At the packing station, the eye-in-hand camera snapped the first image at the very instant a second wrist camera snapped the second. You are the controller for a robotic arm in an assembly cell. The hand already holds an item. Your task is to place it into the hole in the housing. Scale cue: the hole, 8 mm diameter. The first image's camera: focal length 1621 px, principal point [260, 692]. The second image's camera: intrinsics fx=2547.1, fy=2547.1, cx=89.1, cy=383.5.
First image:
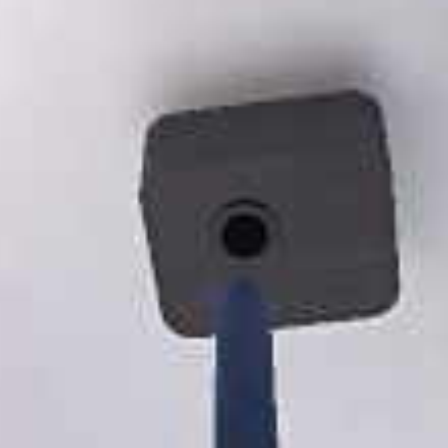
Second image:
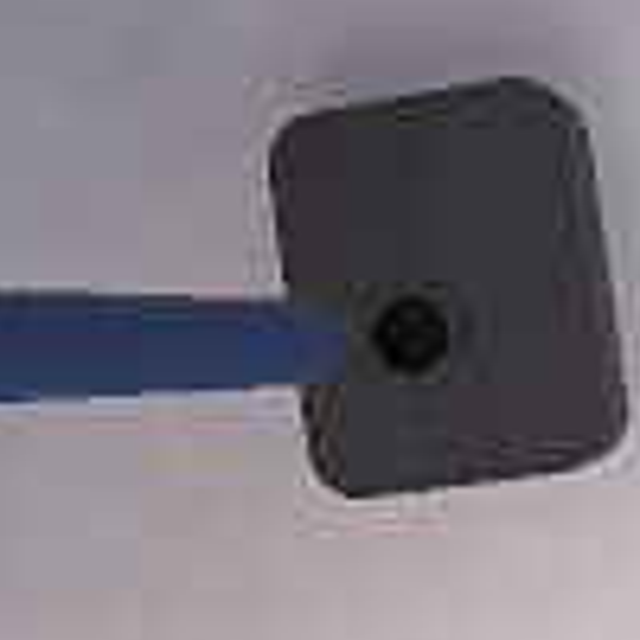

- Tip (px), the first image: [242, 302]

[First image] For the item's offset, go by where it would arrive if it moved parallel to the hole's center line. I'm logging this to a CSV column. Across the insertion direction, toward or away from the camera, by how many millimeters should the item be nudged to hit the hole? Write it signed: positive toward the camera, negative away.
-4.9

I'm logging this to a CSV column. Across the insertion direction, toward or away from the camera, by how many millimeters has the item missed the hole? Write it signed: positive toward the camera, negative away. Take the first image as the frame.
4.9

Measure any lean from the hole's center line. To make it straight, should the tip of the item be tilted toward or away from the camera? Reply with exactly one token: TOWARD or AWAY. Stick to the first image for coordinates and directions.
TOWARD
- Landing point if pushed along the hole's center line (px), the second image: [362, 340]

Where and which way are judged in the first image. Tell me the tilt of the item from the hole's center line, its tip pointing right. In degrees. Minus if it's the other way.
0

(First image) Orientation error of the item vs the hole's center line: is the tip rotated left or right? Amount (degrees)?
0 deg
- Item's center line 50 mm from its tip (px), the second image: [56, 345]
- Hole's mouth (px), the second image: [410, 334]
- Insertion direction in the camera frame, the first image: [-0.01, -0.69, 0.73]

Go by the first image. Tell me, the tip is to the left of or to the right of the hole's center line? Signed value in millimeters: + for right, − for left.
-0.5
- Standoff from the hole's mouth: 28.8 mm
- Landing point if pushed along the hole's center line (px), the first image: [242, 207]
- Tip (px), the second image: [297, 342]
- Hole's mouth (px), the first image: [245, 236]
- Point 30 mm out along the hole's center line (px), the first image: [246, 336]
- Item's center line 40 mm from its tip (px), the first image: [245, 430]
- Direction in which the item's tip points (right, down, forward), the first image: [-0.02, -0.59, 0.81]
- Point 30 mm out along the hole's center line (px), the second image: [348, 336]

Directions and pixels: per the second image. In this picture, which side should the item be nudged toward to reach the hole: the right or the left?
It should be nudged toward the right.

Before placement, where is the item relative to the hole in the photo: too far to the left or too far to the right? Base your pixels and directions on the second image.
It's too far to the left.

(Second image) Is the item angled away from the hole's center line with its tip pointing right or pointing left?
Right

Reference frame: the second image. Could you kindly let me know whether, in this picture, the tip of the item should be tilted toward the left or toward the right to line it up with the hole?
The tip should be tilted toward the left.
